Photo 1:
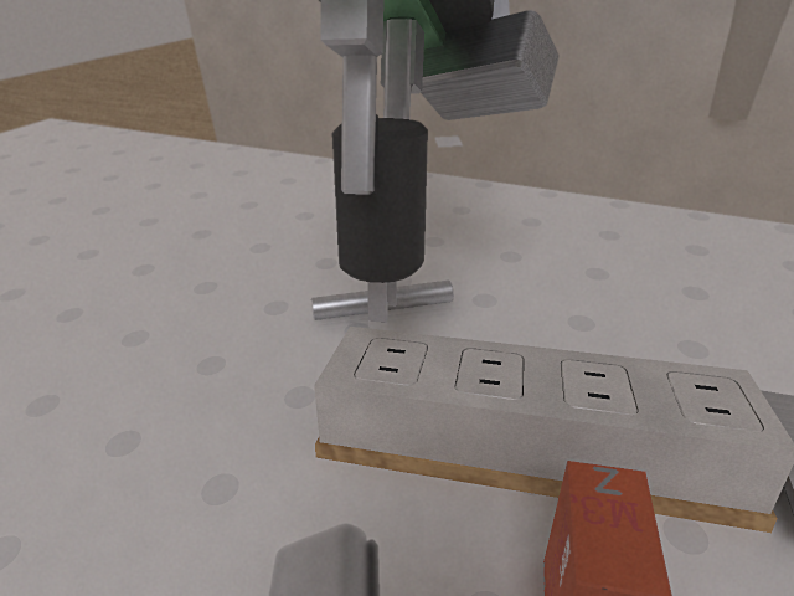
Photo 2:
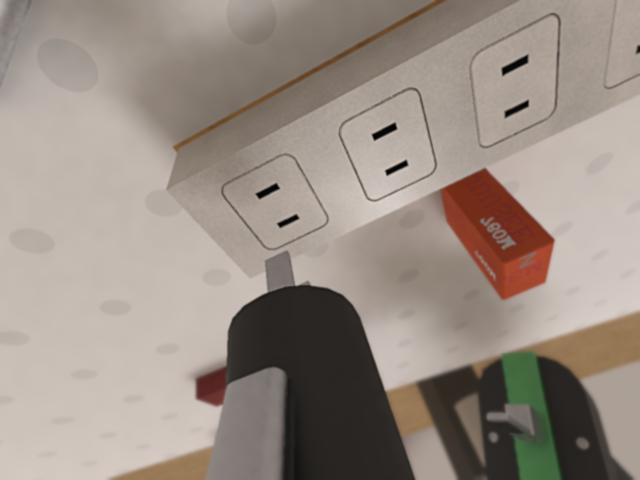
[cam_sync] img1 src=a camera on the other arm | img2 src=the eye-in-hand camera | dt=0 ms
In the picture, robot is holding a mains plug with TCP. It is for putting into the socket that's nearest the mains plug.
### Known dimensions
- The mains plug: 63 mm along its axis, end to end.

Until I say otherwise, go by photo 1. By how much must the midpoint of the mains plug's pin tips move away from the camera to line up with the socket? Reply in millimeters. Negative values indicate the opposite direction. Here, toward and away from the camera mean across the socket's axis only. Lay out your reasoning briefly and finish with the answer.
Photo 1: leading end at (382, 313), socket at (392, 359)
Photo 2: leading end at (288, 271), socket at (278, 206)
Let g be the gap along the axis, d the offset away from photo 1's camera, and s the offset to the right in photo 1
s ≈ -3.2 mm
In photo 1 it looks 16.4 mm out along the axis: 0.83 g + 0.56 d + 0.01 s = 16.4
In photo 2 it looks 17.1 mm out along the axis: 0.56 g - 0.67 d - 0.48 s = 17.1
Solving: g = 22.7 mm, d = -4.3 mm
Final answer: +4.3
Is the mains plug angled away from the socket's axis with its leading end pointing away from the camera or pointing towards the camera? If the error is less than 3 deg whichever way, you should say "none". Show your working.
If it were straight, the mains plug would be seen about 61° from end-on
It's seen about 62° from end-on
Its tail end leans 62 - 61 = 1° away from the camera, so its leading end points towards the camera
Final answer: none
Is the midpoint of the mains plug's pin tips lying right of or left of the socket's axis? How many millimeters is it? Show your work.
Leading end at (382, 313), socket at (392, 359)
Gap along the axis ≈ 22.6 mm
Pushed straight in, it lands at (384, 366)
Its miss has a component of 8.5 px left
Scale that way ≈ 2.66 px/mm
Offset = 8.5 / 2.66 = 3.2 mm
Final answer: 3.2 mm left
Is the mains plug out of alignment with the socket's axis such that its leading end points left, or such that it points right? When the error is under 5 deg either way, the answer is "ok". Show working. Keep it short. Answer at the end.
Leading end at (382, 313)
50 mm back along its center line: (381, 169)
If it were straight, that would be at (379, 170)
The difference has a component of 1.3 px right
At about 3.25 px/mm, that's 1.3 / 3.25 = 0.4 mm
Its tail end leans asin(0.4 / 50) = 0° that way
Final answer: ok
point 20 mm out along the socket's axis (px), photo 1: (391, 313)
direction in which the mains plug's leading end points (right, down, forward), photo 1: [0.00, 0.89, 0.45]
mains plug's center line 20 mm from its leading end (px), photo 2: (298, 335)
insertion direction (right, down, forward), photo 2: [-0.18, -0.63, 0.75]
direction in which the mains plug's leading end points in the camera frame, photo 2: [-0.18, -0.62, 0.76]
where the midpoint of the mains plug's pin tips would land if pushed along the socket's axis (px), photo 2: (280, 220)
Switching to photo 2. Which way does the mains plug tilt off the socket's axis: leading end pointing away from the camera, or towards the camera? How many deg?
1 deg away
